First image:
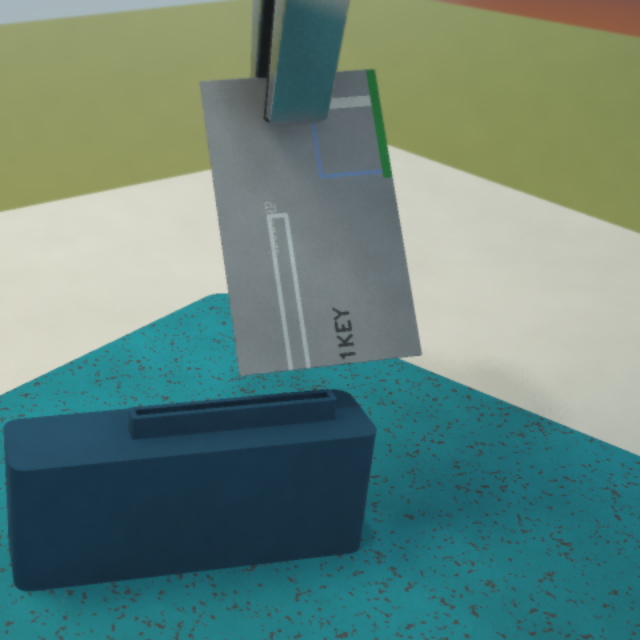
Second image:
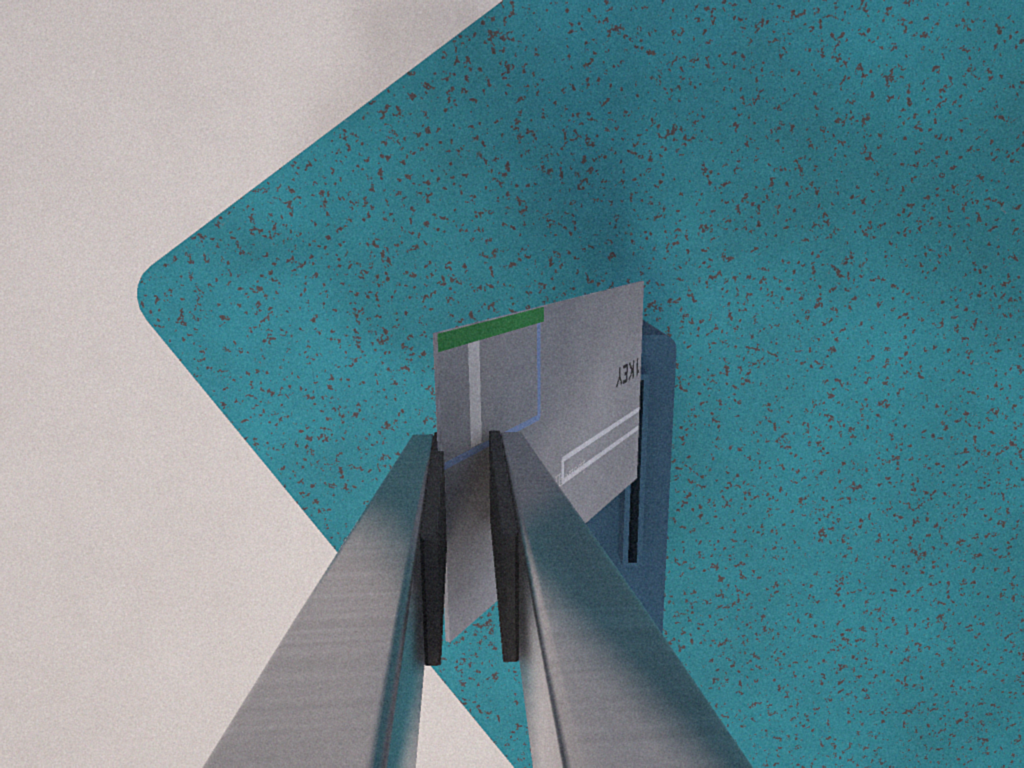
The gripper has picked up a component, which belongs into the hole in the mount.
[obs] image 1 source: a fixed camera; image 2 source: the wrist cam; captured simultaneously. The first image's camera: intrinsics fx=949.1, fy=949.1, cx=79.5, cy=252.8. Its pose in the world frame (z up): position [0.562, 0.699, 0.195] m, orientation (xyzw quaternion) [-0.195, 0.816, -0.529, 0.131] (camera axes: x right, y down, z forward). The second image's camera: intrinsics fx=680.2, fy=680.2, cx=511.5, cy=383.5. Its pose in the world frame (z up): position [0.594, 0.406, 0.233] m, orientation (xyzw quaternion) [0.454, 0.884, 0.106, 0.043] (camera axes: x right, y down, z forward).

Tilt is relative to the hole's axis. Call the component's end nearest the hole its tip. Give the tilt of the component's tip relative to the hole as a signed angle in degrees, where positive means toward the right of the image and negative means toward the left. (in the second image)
+33°
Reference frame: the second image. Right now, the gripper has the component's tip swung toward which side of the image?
Right
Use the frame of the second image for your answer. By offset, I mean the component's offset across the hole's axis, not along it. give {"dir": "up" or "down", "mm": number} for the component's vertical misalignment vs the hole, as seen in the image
{"dir": "up", "mm": 29}
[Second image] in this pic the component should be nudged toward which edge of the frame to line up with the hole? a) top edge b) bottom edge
b
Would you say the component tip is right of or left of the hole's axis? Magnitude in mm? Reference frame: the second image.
2 mm left
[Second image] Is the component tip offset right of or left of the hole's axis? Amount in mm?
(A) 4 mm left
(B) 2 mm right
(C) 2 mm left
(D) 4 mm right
C
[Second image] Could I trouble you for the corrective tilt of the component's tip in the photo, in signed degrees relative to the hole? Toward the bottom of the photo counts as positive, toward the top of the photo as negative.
+2°
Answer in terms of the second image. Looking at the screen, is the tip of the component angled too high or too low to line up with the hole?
Too high
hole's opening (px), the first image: (233, 403)
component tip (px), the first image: (332, 365)
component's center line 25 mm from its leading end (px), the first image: (318, 278)
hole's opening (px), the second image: (635, 474)
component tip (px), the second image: (638, 382)
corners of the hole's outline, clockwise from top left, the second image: (634, 379), (644, 379), (636, 562), (627, 563)
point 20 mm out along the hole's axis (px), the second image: (650, 501)
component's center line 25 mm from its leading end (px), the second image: (599, 405)
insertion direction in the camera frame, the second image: [-0.02, -0.23, 0.97]
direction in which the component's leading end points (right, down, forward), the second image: [0.53, -0.22, 0.82]
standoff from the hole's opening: 8 mm
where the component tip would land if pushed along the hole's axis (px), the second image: (632, 376)
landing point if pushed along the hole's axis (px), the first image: (329, 390)
